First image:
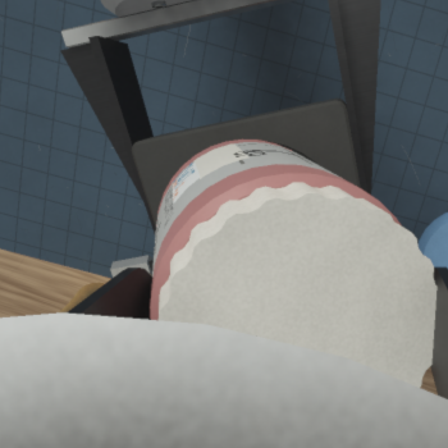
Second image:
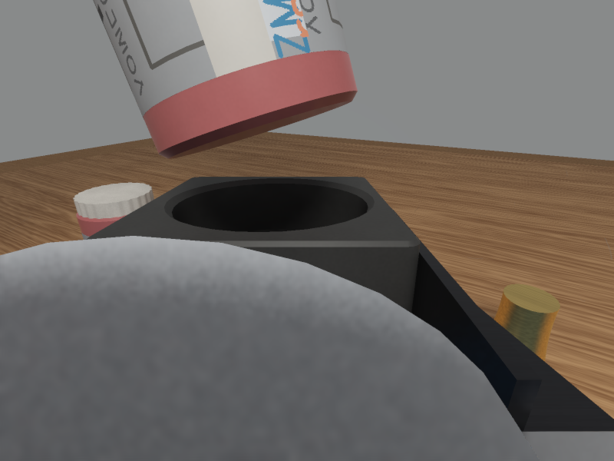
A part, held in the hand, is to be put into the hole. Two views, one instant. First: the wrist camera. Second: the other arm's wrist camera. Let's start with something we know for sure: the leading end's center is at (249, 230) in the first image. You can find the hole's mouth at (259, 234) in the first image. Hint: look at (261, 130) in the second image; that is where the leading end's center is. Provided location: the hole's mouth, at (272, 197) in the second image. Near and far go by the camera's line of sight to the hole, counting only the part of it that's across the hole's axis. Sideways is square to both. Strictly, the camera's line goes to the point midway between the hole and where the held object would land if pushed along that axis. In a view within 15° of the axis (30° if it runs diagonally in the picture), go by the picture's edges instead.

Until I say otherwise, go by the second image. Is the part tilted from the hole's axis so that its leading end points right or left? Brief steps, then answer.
Leading end at (261, 130)
30 mm back along its center line: (226, 24)
If it were straight, that would be at (256, 17)
The difference has a component of 30.7 px left
At about 3.62 px/mm, that's 30.7 / 3.62 = 8.5 mm
Its tail end leans asin(8.5 / 30) = 16° that way, so its leading end points right
Final answer: right
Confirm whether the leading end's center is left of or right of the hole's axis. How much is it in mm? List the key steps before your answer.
Leading end at (261, 130), hole at (272, 197)
Gap along the axis ≈ 23.1 mm
Pushed straight in, it lands at (265, 203)
Its miss has a component of 7.6 px left
Scale that way ≈ 2.93 px/mm
Offset = 7.6 / 2.93 = 2.6 mm
Final answer: 2.6 mm left
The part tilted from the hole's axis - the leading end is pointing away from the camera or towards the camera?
towards
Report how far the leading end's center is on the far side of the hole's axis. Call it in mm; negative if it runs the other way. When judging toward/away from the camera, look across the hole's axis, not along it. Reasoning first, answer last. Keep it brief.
The second image: leading end at (261, 130), hole at (272, 197)
The first image: leading end at (249, 230), hole at (259, 234)
Let g be the gap along the axis, d the offset away from the second image's camera, and s the offset to the right in the second image
s ≈ -2.6 mm
In the second image it looks 20.6 mm out along the axis: 0.97 g + 0.24 d = 20.6
In the first image it looks -3.8 mm across the axis (right is positive): 0.75 d - 0.66 s = -3.8
Solving: g = 23.1 mm, d = -7.4 mm
Final answer: -7.4
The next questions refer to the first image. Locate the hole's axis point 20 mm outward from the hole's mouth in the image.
(251, 249)
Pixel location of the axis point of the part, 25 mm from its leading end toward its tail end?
(260, 250)
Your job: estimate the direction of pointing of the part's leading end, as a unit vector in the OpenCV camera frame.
[-0.27, -0.37, 0.89]
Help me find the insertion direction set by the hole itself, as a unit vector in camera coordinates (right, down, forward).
[0.03, -0.39, 0.92]
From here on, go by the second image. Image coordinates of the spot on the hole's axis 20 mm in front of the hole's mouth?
(270, 138)
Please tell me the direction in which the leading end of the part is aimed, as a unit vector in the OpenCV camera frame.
[0.29, 0.91, 0.28]
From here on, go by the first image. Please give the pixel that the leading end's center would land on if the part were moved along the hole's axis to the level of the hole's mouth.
(259, 215)
